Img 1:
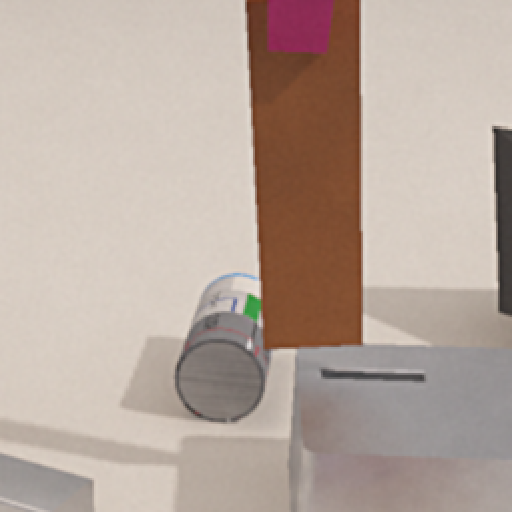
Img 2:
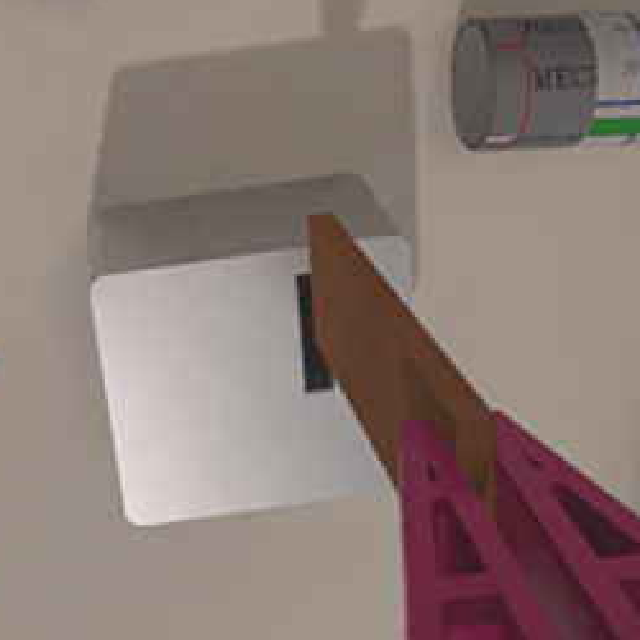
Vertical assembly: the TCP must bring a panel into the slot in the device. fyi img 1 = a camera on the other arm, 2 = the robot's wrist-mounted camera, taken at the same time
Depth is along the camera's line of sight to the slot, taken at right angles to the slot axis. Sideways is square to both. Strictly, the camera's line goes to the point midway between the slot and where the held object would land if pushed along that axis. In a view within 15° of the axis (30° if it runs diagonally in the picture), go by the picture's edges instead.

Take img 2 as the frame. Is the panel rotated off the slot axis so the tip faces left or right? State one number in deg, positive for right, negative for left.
-2
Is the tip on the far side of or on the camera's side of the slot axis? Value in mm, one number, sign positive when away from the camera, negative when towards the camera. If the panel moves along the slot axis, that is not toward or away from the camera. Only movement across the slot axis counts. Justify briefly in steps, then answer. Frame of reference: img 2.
Img 2: tip at [323, 278], slot at [315, 334]
Img 1: tip at [313, 344], slot at [372, 375]
Let g be the gap along the axis, d the offset away from img 2's camera, and s the offset to the right in img 2
s ≈ 5.6 mm
In img 2 it looks -8.7 mm out along the axis: 0.51 g + 0.86 d - 0.02 s = -8.7
In img 1 it looks 6.1 mm out along the axis: 0.91 g + 0.18 d + 0.38 s = 6.1
Solving: g = 7.2 mm, d = -14.2 mm
Final answer: -14.2
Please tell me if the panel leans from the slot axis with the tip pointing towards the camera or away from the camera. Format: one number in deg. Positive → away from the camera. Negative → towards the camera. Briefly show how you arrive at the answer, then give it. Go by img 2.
Tip at [323, 278]
50 mm back along its center line: [402, 399]
If it were straight, that would be at [399, 431]
The difference has a component of 26.8 px towards the camera
At about 6.0 px/mm, that's 26.8 / 6.0 = 4.5 mm
Its rear end leans asin(4.5 / 50) = 5° that way, so its tip points away from the camera
Final answer: 5
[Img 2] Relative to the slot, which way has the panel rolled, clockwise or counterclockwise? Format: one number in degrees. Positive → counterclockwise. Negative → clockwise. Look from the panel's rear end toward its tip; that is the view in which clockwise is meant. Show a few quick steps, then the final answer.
Across its tip, its midline runs from [311, 279] to [335, 276]
Matched to the slot, that would run from [311, 280] to [335, 276]
So it's rolled about 1° clockwise
Final answer: -1
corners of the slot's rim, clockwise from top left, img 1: [320, 368], [422, 372], [425, 381], [321, 378]
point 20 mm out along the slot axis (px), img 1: [380, 298]
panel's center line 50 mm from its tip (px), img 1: [306, 138]
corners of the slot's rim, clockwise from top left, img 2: [296, 276], [325, 272], [333, 388], [306, 392]
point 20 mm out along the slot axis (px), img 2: [339, 387]
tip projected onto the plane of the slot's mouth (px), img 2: [315, 261]
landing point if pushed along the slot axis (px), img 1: [311, 371]
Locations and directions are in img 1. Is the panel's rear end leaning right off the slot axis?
no
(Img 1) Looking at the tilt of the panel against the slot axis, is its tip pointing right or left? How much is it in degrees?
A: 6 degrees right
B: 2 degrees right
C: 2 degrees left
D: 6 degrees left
A
